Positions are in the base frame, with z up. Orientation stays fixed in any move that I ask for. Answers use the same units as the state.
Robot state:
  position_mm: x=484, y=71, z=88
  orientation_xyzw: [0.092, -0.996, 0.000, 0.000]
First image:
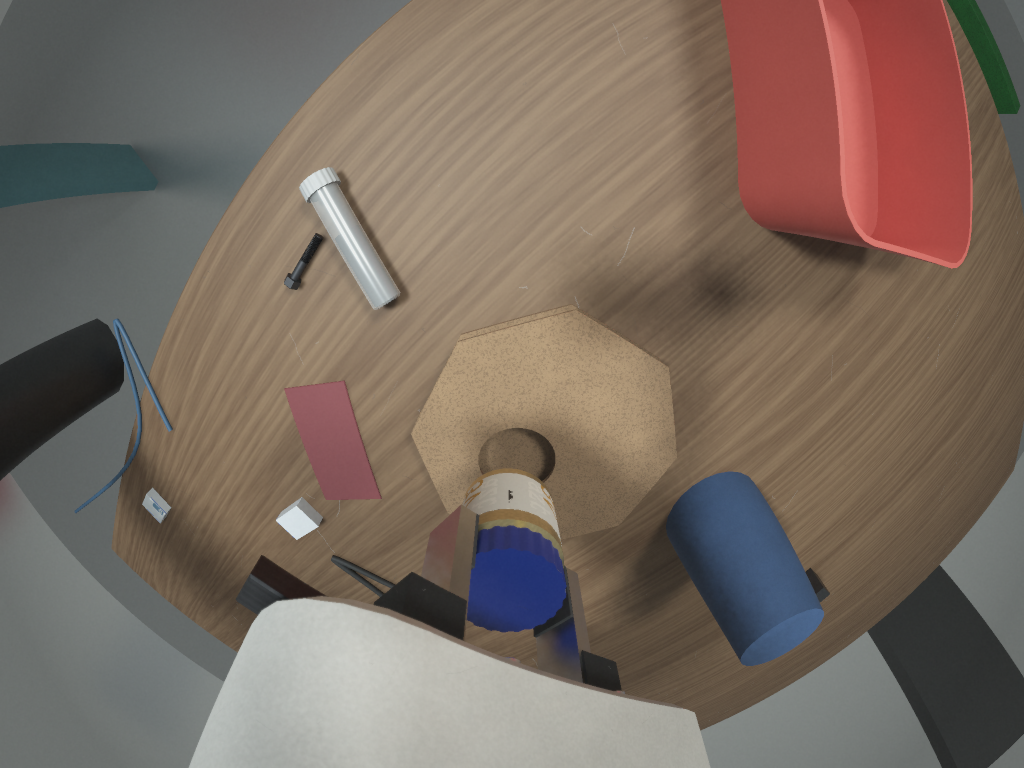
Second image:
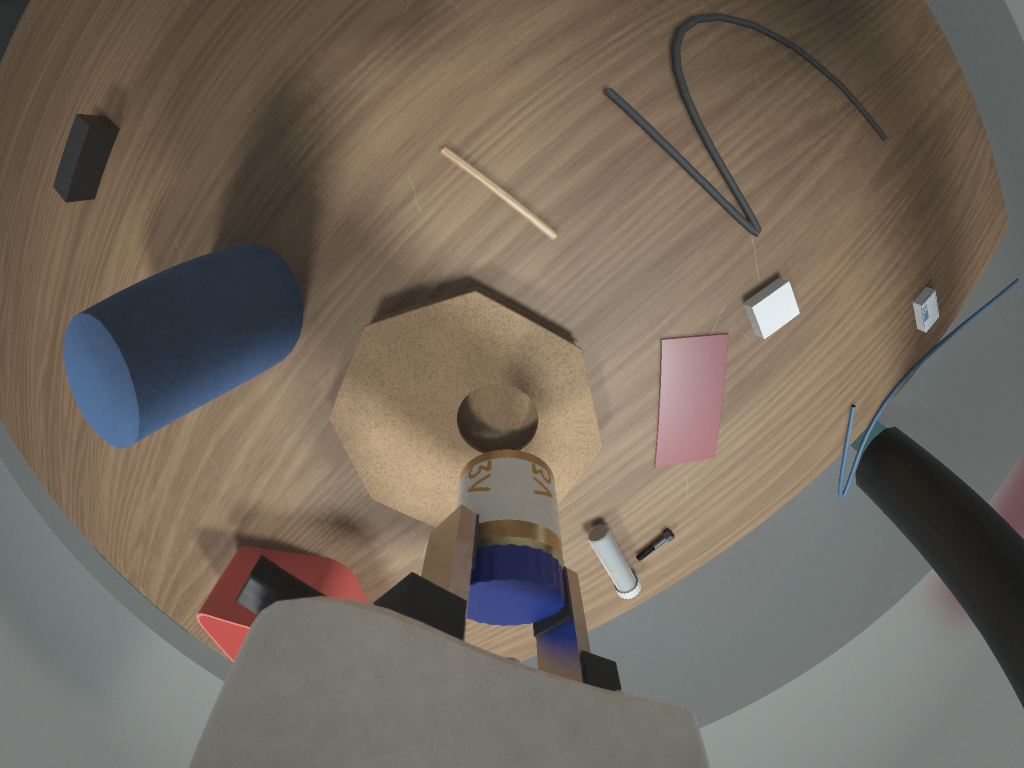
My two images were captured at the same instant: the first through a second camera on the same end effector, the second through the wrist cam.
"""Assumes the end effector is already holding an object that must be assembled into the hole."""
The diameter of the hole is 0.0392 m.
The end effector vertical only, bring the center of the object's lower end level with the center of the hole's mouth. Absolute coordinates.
x=484, y=71, z=47
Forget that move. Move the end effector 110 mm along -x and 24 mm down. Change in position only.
x=-110, y=0, z=-24
